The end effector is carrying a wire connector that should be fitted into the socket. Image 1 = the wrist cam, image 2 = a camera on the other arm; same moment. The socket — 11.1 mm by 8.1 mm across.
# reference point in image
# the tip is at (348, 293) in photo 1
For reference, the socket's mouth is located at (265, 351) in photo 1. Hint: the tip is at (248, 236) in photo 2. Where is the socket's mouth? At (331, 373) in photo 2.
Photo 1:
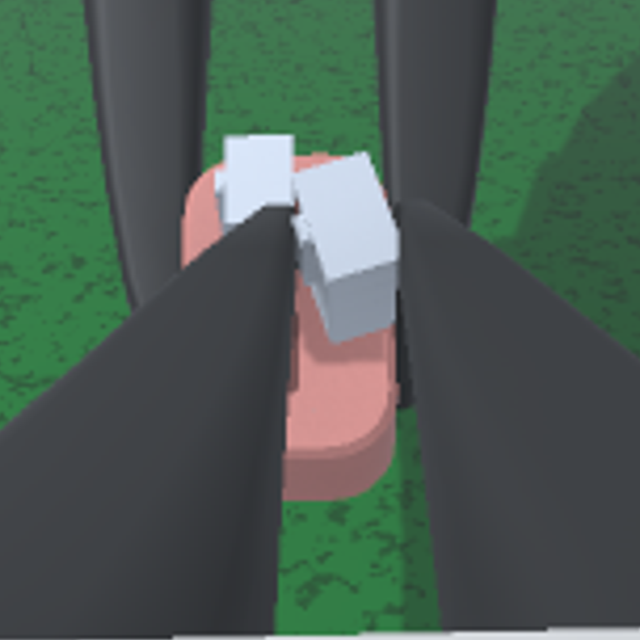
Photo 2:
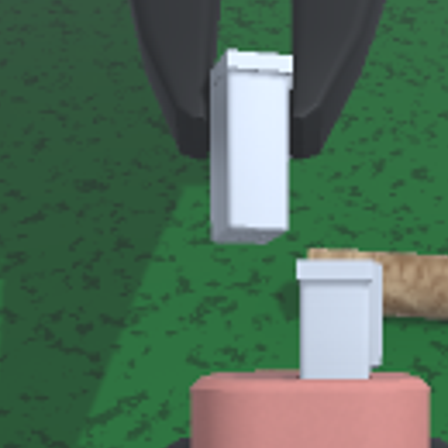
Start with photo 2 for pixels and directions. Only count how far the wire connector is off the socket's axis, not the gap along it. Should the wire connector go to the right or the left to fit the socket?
It should go to the right.
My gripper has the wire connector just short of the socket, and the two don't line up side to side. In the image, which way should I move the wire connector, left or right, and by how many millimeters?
Right, 10.2 mm
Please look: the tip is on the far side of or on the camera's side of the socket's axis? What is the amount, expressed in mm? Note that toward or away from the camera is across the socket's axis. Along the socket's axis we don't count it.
far side, 1.0 mm
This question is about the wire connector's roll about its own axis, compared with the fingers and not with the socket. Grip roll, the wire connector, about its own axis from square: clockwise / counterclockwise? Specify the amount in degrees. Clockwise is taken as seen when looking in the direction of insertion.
counterclockwise, 17°
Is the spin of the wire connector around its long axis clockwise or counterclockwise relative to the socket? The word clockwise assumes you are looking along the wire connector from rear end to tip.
counterclockwise
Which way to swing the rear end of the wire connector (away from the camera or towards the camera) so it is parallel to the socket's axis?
towards
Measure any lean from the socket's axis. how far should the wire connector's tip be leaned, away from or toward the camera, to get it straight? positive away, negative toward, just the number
+5°
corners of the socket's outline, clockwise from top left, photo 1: (232, 311), (298, 309), (299, 393), (231, 395)
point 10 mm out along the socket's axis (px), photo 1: (260, 315)
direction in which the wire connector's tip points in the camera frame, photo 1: [0.04, 0.40, 0.92]
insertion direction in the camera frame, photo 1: [0.04, 0.48, 0.88]
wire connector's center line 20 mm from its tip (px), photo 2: (247, 73)
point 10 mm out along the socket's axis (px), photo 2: (331, 292)
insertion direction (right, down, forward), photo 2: [0.00, 0.99, 0.11]
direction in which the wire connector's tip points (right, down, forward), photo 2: [0.01, 1.00, 0.03]
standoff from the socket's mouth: 16.8 mm
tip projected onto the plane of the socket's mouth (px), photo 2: (249, 373)
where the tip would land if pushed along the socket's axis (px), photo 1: (350, 355)
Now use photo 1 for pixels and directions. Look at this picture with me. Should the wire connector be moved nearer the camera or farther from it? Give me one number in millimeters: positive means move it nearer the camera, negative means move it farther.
-1.5 mm
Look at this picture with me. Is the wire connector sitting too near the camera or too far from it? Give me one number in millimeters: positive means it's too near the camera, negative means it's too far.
+1.5 mm
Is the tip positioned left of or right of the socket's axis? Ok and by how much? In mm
right, 10.1 mm
